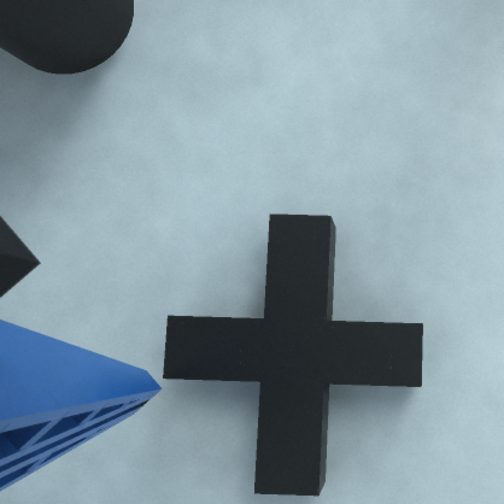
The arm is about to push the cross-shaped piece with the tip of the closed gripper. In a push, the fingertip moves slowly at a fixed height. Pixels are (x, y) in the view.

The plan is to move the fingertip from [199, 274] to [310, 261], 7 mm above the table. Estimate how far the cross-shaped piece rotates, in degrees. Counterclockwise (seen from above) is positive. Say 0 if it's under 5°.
-22
